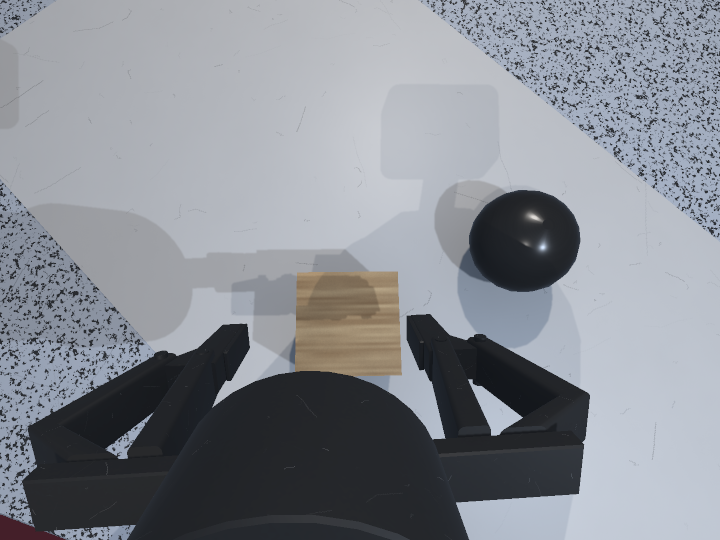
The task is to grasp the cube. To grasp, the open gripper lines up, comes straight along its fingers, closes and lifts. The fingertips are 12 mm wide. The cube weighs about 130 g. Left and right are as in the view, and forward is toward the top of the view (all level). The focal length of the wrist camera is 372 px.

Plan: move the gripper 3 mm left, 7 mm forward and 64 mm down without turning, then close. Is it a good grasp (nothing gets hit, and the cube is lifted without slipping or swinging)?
No.

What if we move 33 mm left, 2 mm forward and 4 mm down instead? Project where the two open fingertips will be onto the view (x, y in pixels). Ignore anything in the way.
[181, 331] and [336, 323]

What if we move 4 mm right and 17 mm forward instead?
[260, 299] and [413, 291]

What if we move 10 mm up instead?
[243, 334] and [410, 326]

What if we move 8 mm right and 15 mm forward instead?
[268, 304] and [422, 297]
